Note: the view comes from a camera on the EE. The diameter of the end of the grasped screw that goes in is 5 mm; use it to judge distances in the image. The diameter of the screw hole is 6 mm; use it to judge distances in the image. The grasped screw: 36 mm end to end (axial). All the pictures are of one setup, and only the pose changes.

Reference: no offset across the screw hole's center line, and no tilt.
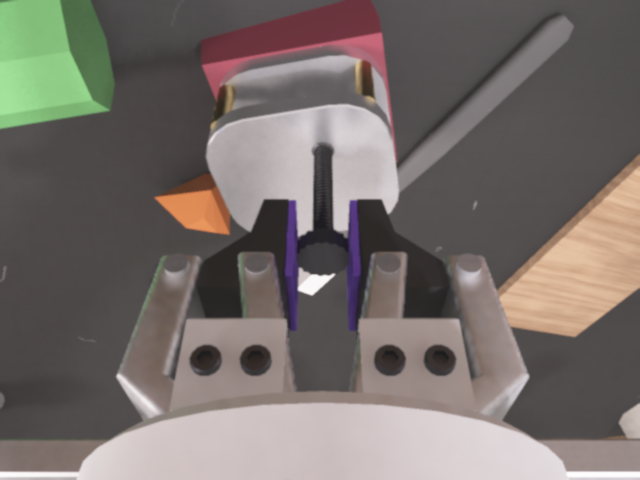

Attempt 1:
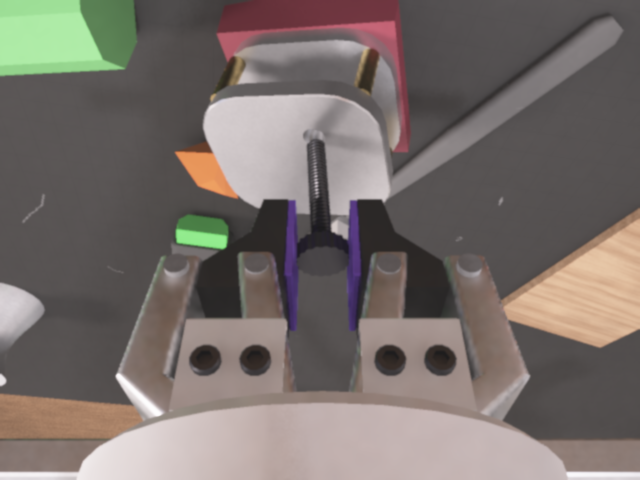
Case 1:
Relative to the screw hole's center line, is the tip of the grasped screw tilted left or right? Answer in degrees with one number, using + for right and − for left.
-14
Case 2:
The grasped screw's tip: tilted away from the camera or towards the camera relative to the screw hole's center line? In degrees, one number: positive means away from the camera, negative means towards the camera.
4
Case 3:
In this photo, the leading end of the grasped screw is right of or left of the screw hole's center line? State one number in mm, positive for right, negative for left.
1.0
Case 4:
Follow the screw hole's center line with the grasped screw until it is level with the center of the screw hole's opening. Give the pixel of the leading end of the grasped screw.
(318, 137)

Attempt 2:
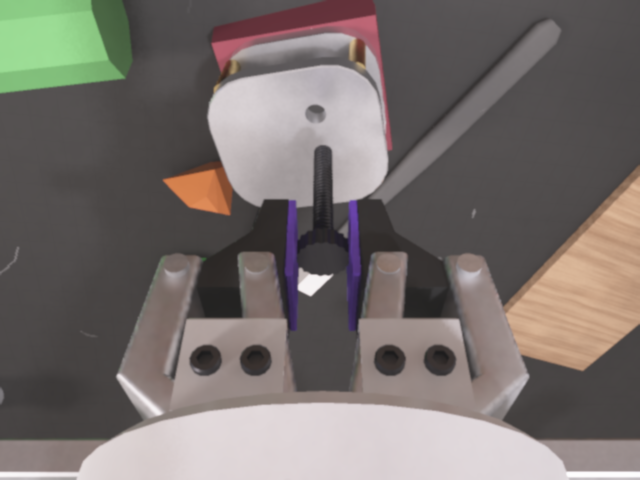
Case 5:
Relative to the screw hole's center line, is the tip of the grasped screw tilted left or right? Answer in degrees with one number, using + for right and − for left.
-4
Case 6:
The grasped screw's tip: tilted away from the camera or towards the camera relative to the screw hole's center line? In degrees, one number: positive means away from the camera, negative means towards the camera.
-7
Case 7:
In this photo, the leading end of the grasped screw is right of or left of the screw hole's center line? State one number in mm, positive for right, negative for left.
3.2
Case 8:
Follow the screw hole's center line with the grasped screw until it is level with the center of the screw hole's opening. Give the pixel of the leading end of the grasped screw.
(326, 121)

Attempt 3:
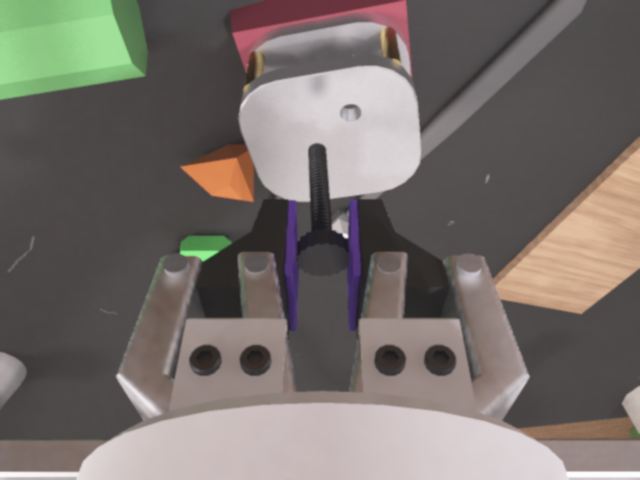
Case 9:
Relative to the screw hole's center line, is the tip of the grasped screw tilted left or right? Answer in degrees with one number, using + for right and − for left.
-3
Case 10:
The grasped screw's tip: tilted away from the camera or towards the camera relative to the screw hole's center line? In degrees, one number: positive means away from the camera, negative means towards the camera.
-1
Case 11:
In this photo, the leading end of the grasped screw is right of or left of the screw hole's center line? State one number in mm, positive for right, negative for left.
-9.2
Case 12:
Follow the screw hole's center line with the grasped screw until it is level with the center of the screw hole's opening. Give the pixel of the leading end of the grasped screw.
(317, 117)

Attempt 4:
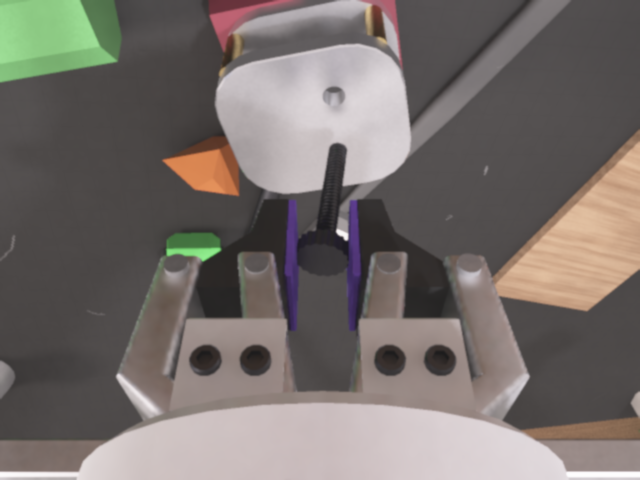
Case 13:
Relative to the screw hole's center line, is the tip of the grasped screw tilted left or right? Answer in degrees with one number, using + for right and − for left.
7
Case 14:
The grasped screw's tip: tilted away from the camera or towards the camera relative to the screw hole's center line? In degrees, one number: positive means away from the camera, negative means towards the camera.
-1
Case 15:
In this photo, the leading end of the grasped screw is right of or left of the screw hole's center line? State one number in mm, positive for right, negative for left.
0.7
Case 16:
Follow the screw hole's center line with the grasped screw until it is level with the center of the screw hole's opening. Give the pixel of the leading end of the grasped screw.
(337, 127)

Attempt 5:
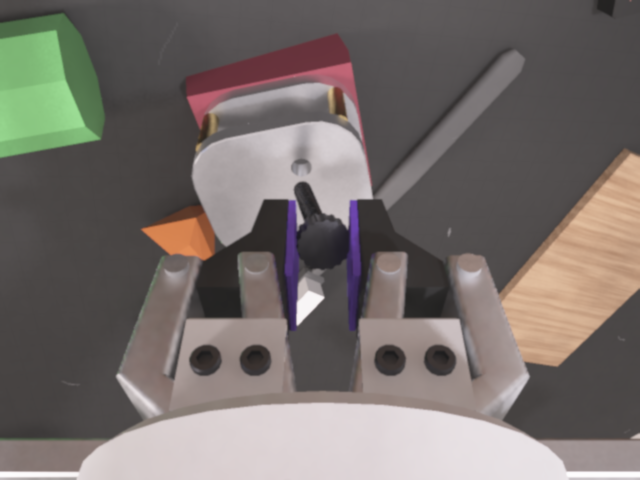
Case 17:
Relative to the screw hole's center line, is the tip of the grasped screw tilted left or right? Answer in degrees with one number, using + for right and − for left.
-7
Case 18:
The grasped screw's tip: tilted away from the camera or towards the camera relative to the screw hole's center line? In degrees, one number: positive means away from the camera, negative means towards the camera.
17
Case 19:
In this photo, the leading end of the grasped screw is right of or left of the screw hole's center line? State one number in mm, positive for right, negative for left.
0.0
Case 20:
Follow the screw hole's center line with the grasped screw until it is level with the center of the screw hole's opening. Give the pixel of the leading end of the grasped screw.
(301, 173)

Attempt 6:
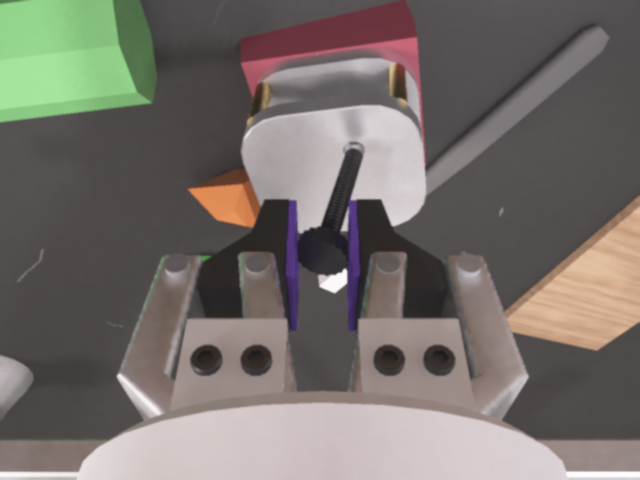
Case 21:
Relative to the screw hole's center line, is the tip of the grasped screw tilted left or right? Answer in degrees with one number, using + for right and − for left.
10
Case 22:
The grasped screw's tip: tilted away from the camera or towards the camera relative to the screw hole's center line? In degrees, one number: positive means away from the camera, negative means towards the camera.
1
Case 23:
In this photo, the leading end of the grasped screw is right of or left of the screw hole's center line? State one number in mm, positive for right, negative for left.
0.1
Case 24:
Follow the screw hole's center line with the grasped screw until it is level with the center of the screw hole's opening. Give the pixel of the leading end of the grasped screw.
(354, 144)

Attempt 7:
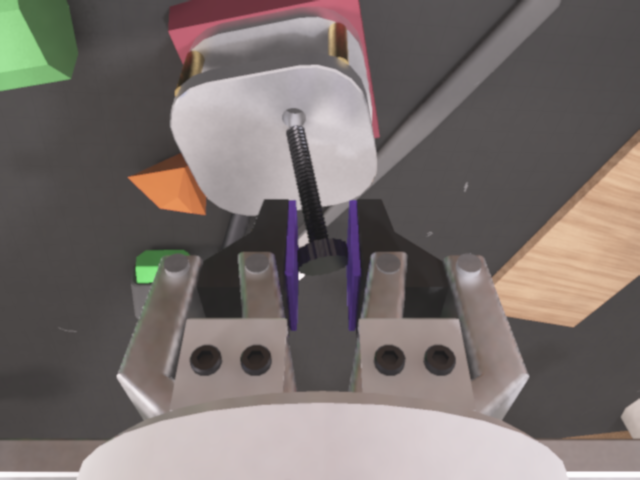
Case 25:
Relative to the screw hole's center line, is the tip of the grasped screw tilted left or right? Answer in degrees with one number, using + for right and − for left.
-13
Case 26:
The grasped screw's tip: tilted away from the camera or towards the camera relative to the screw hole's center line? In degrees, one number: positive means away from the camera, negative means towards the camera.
-17
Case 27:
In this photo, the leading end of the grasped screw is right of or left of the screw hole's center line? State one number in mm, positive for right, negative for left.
0.5
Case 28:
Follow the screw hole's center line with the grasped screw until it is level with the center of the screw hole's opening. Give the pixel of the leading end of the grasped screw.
(295, 126)
